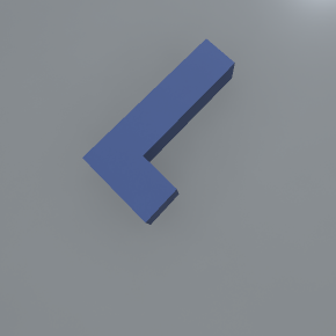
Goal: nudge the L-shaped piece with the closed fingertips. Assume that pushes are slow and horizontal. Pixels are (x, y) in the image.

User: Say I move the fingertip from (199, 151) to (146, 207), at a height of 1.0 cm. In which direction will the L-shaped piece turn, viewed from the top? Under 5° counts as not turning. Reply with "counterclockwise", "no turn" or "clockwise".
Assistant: clockwise
